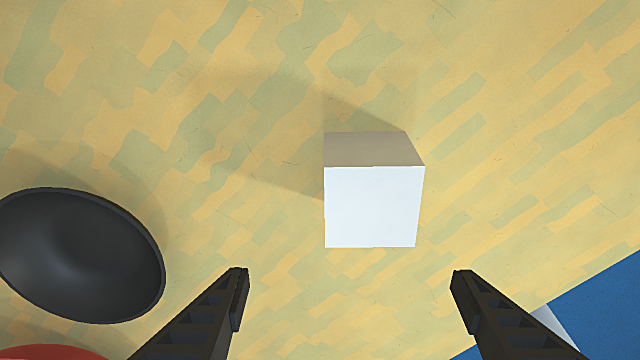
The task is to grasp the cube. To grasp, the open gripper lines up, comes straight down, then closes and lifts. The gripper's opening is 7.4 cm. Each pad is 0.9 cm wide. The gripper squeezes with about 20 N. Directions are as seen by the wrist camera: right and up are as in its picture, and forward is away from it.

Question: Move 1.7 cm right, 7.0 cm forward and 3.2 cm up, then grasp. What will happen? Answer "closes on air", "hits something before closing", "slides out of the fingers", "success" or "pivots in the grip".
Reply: success
